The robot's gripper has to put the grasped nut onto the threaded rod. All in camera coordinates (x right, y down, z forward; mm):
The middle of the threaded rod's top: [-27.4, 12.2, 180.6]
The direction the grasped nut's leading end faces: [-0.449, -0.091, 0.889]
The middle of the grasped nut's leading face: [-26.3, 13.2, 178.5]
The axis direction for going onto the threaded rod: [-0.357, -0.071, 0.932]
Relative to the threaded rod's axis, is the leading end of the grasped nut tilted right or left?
Left
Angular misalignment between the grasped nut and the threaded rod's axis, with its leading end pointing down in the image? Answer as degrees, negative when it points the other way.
-1.3
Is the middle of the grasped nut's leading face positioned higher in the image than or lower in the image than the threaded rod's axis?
Lower
